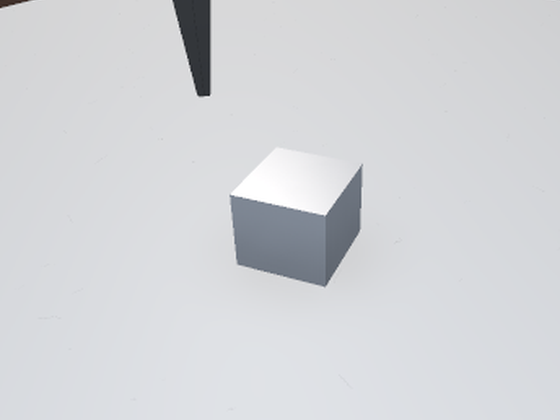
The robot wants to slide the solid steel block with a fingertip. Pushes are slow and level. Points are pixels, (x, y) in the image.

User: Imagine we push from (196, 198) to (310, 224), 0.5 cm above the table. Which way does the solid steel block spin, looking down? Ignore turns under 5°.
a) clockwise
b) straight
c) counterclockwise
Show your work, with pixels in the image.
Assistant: In the image, it goes mostly right.
The center of mass is at (299, 214). Projected to the push's height, it's at (300, 239).
The push's line passes above the center of mass.
Pushing right, above the center of mass, turns it clockwise.
Answer: a
